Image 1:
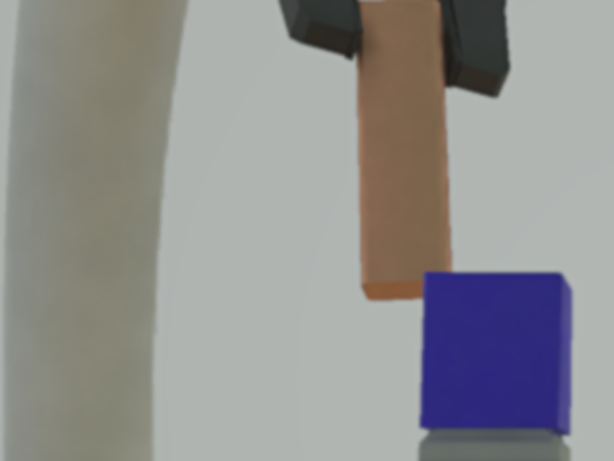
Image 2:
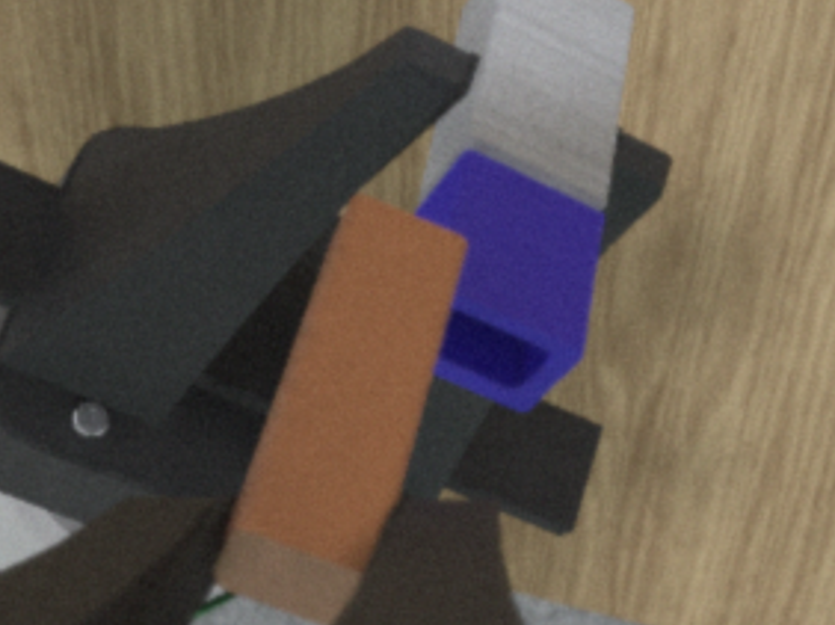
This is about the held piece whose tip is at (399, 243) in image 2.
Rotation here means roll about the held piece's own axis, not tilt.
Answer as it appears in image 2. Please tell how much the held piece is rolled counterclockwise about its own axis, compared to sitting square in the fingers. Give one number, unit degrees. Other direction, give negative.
-25
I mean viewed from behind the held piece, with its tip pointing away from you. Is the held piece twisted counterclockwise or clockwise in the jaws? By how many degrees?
Clockwise, 25°
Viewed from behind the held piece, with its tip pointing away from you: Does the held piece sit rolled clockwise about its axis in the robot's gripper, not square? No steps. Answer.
Yes
